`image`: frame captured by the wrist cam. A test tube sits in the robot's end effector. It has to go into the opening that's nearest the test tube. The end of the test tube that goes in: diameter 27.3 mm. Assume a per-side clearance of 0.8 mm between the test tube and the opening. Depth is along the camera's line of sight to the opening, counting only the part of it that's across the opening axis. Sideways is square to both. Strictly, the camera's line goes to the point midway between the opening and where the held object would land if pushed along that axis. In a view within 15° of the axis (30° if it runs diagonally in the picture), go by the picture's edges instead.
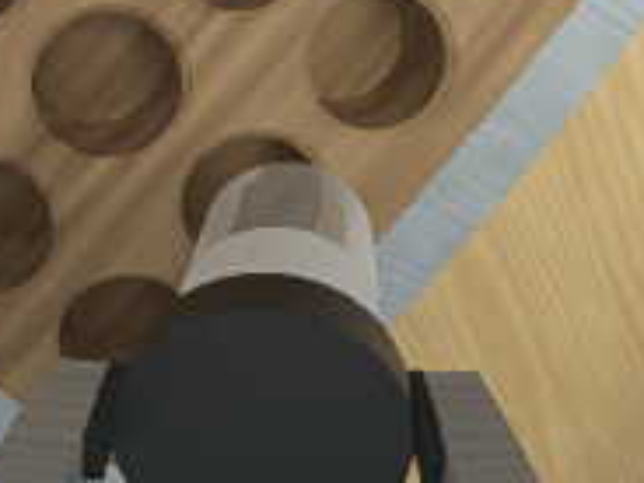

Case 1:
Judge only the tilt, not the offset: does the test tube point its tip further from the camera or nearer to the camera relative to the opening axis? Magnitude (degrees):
9° further

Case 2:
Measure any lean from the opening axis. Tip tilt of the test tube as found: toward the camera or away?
As found, the tip is tilted 9° away from the camera.

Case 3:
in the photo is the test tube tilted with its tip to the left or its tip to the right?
right

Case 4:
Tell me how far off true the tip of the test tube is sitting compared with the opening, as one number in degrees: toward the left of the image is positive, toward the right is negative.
-13°

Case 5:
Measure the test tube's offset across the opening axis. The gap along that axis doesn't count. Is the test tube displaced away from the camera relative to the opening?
No
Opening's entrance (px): (255, 207)
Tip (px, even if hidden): (287, 239)
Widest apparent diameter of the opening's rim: 145 px
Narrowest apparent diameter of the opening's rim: 132 px
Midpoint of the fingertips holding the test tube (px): (265, 384)
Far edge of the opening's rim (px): (290, 261)
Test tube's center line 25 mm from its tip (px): (280, 300)
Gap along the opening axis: 38 mm
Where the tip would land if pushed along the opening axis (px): (241, 170)
